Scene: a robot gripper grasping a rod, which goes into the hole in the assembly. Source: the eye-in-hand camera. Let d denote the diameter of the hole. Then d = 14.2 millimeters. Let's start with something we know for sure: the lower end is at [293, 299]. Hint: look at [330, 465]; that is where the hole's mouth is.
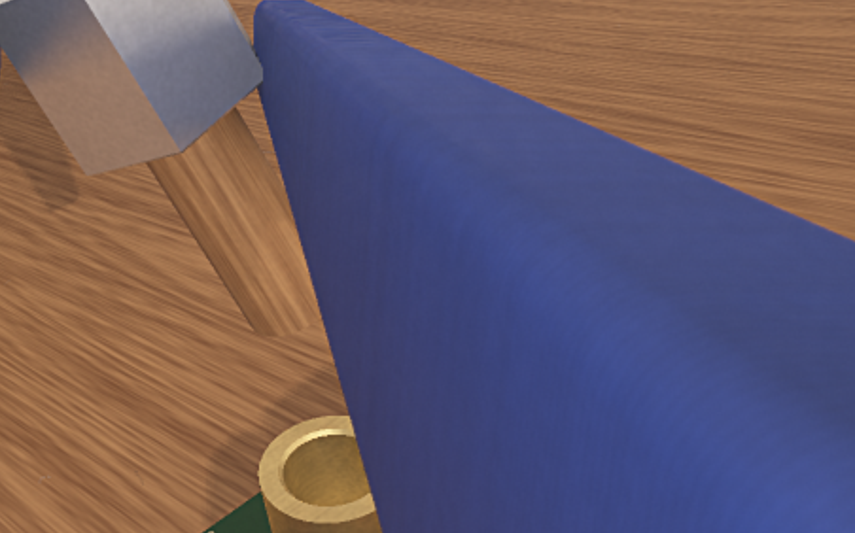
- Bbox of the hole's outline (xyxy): [282, 431, 380, 503]
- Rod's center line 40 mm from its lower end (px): [145, 62]
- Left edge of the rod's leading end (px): [249, 320]
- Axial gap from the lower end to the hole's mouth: 28 mm
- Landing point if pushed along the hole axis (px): [331, 465]
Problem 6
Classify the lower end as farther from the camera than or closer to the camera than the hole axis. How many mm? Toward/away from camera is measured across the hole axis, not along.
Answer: 0 mm
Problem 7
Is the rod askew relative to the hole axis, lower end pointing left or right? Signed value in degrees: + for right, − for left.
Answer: 16.6
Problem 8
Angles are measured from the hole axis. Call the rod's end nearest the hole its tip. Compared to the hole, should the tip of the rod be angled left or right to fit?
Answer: Left.
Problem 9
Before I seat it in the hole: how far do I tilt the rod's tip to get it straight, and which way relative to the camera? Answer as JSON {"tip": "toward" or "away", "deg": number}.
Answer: {"tip": "toward", "deg": 2.3}
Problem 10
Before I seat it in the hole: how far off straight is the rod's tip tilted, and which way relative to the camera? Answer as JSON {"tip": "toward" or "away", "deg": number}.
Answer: {"tip": "away", "deg": 2.3}
